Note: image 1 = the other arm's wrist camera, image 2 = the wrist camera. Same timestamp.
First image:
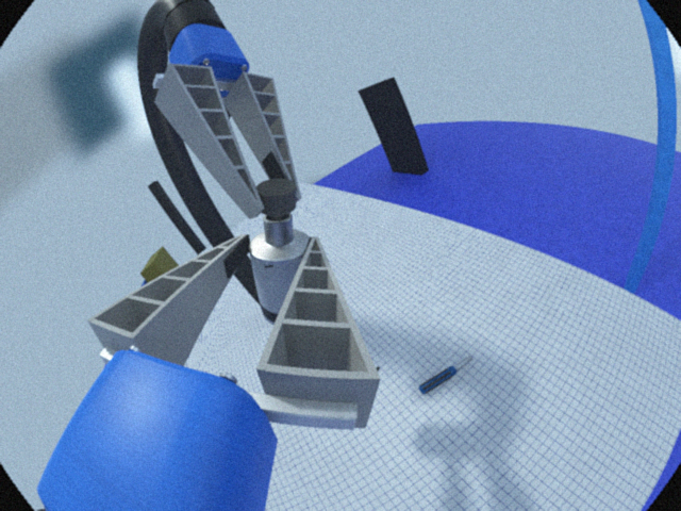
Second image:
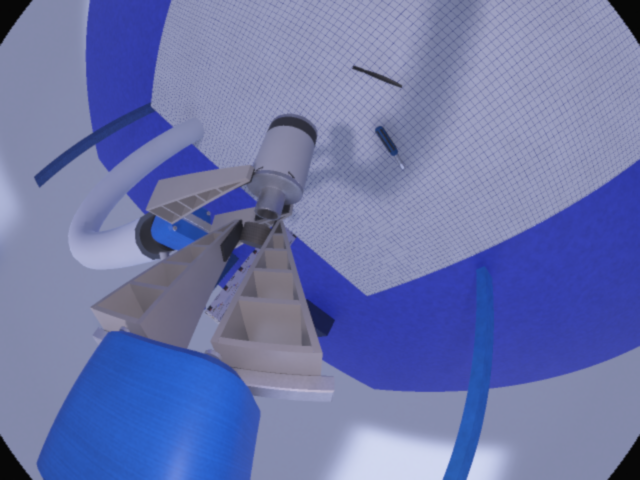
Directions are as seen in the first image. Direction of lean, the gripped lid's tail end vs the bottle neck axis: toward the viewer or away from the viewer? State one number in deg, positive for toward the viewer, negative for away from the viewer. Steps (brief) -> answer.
Leading end at (277,206)
10 mm back along its center line: (276,191)
If it were straight, that would be at (276,190)
The difference has a component of 0.7 px toward the viewer
At about 0.54 px/mm, that's 0.7 / 0.54 = 1.3 mm
Its tail end leans asin(1.3 / 10) = 7° that way, so its leading end points away from the viewer
=> 7
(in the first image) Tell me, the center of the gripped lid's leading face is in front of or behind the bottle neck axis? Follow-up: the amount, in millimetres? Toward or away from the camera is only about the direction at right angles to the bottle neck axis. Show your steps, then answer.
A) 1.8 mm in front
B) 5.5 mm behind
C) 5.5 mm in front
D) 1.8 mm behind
The first image: leading end at (277,206), bottle neck at (277,216)
The second image: leading end at (260,227), bottle neck at (267,214)
Let g be the gap along the axis, d the offset away from the first image's camera, and s the offset to the right in the first image
s ≈ 0.2 mm
In the first image it looks 6.1 mm out along the axis: 0.91 g + 0.41 d = 6.1
In the second image it looks 10.4 mm out along the axis: 0.92 g - 0.35 d + 0.16 s = 10.4
Solving: g = 9.2 mm, d = -5.5 mm
=> C
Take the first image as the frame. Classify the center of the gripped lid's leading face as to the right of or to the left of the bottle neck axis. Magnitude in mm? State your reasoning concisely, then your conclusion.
Leading end at (277,206), bottle neck at (277,216)
Gap along the axis ≈ 9.2 mm
Pushed straight on, it lands at (278,219)
Its miss has a component of 0.2 px to the right
Scale that way ≈ 1.56 px/mm
Offset = 0.2 / 1.56 = 0.1 mm
=> 0.1 mm right
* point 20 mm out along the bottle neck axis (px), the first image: (275,186)
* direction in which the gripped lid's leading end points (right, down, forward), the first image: [-0.09, 0.75, 0.66]
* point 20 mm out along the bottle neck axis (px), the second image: (259,240)
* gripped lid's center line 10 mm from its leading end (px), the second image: (256,240)
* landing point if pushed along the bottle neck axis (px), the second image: (263,216)
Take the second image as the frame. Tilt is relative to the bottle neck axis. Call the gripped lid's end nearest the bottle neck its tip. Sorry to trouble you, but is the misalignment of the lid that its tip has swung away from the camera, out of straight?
No
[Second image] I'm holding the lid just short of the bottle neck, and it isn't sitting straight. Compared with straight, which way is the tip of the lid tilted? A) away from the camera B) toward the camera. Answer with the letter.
B
